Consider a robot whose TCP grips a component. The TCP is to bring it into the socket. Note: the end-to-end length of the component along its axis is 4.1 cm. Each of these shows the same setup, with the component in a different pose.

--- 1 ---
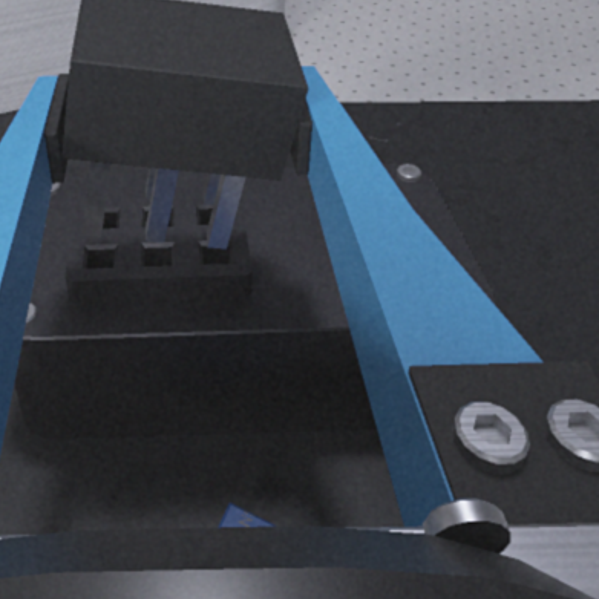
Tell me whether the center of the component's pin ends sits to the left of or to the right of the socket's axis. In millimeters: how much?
0 mm
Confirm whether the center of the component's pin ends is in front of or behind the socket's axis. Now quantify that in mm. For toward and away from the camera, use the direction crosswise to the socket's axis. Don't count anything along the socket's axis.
In front, 7 mm
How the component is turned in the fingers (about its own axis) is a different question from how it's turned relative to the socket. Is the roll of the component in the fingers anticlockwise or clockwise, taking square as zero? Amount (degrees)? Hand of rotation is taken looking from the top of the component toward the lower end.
Anticlockwise, 1 degree
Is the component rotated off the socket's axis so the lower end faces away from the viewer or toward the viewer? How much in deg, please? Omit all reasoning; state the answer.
Away, 4 degrees
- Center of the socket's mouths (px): [158, 234]
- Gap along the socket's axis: 11 mm

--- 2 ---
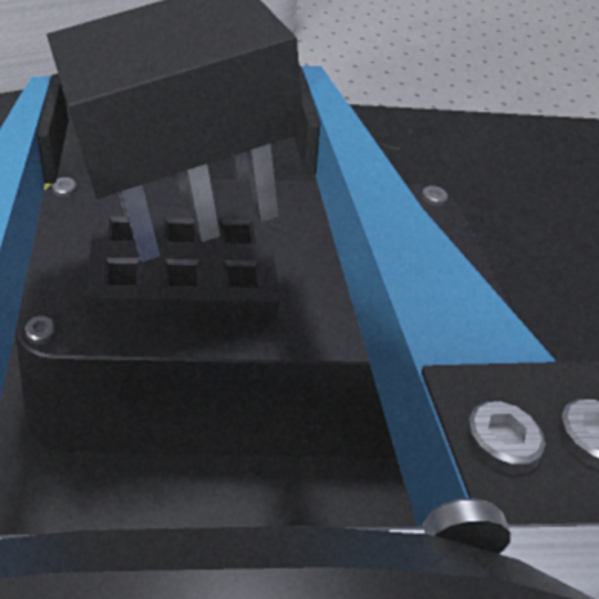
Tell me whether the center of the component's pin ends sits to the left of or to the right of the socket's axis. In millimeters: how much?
Right, 3 mm
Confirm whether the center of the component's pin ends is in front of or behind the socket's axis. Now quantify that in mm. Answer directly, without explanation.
Behind, 1 mm
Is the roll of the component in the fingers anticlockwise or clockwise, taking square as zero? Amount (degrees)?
Anticlockwise, 15 degrees
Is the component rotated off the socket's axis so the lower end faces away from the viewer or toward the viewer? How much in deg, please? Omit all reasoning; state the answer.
Away, 2 degrees
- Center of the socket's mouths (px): [182, 250]
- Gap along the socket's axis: 10 mm

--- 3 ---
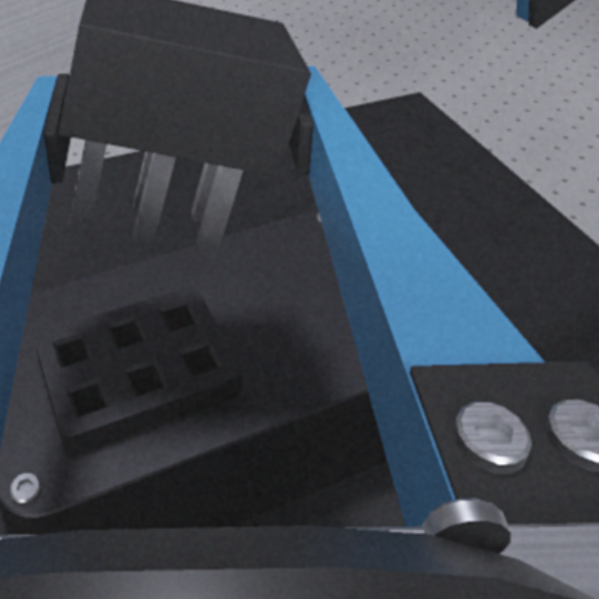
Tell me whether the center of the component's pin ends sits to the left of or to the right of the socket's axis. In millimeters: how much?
Right, 3 mm
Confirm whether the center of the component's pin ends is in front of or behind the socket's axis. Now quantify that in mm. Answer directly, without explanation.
Behind, 6 mm
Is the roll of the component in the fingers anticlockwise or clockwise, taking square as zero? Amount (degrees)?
Anticlockwise, 1 degree
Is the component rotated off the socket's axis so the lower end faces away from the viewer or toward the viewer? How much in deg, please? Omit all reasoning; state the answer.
Toward, 8 degrees
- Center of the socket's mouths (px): [135, 354]
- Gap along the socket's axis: 30 mm

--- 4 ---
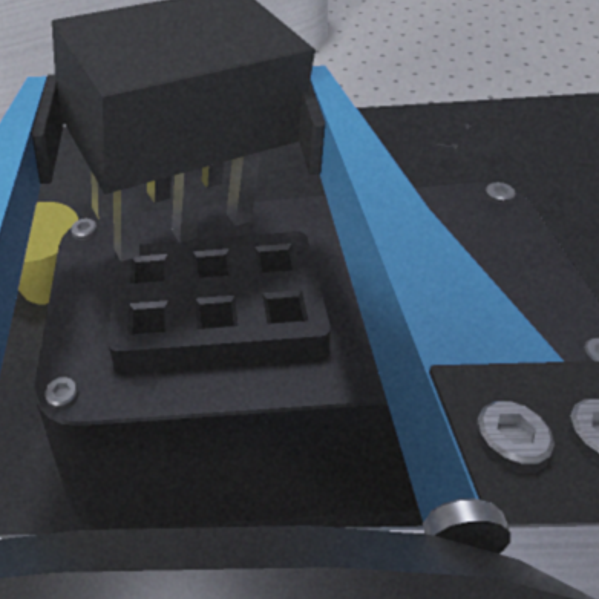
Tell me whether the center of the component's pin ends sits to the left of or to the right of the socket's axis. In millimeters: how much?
Left, 6 mm
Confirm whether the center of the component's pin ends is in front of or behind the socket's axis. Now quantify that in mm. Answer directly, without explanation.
Behind, 16 mm
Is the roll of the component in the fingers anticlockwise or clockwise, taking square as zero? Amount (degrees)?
Anticlockwise, 24 degrees
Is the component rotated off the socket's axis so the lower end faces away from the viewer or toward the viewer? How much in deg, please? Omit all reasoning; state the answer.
Away, 4 degrees
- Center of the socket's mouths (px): [214, 286]
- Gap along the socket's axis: 5 mm

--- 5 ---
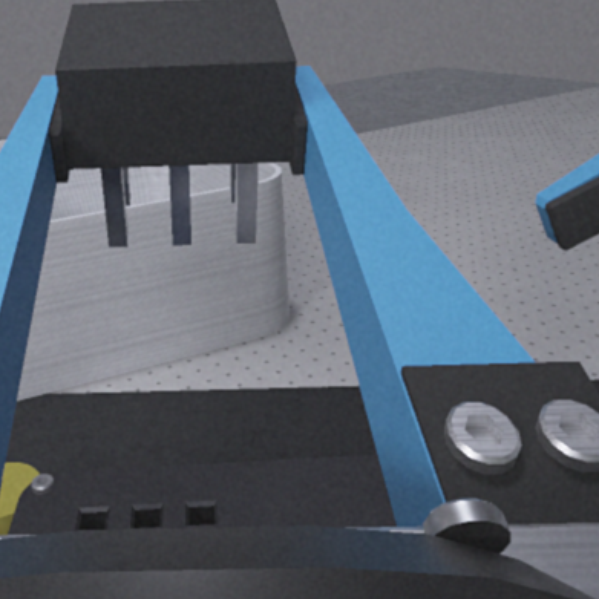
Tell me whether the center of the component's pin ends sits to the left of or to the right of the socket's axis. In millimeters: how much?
Right, 13 mm
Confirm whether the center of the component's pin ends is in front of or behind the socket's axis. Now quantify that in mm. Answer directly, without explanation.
0 mm
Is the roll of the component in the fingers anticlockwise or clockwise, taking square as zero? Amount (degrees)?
0 degrees
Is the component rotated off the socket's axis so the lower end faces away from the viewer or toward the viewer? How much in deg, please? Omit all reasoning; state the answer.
Away, 22 degrees
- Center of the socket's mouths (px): [145, 536]
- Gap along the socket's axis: 69 mm
